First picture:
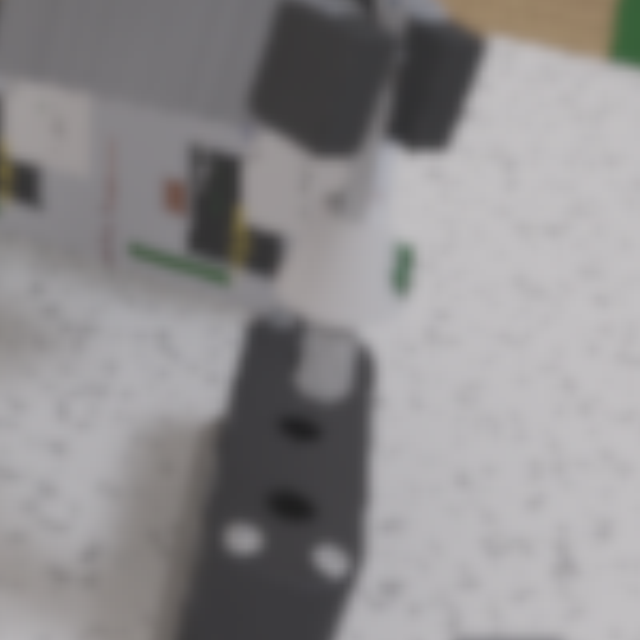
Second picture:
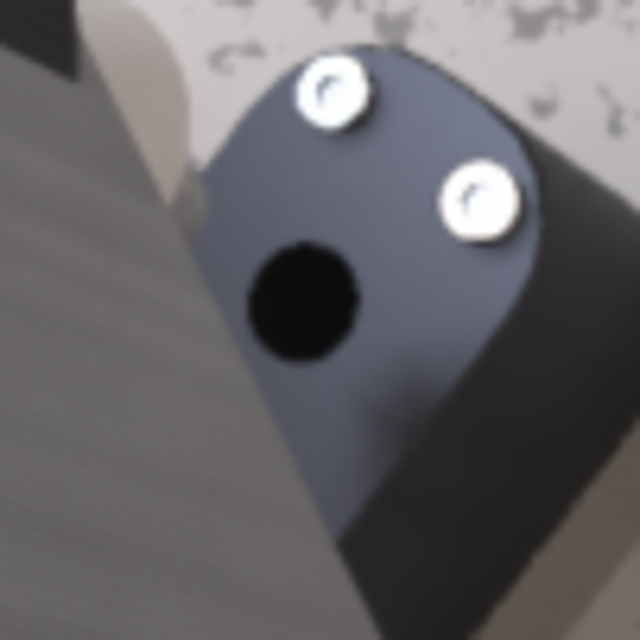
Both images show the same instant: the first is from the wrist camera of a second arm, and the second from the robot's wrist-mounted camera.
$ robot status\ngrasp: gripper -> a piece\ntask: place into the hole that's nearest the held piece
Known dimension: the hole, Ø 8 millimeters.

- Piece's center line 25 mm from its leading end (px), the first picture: [351, 230]
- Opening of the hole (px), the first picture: [290, 506]

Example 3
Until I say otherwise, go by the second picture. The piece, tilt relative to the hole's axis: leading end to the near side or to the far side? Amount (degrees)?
6° to the far side
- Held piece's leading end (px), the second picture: [152, 208]
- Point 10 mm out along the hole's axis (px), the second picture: [229, 264]
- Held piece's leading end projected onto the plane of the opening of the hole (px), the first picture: [284, 508]
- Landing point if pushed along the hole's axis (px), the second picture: [322, 298]
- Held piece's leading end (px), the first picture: [322, 385]
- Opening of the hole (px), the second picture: [302, 302]
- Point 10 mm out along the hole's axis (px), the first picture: [307, 452]
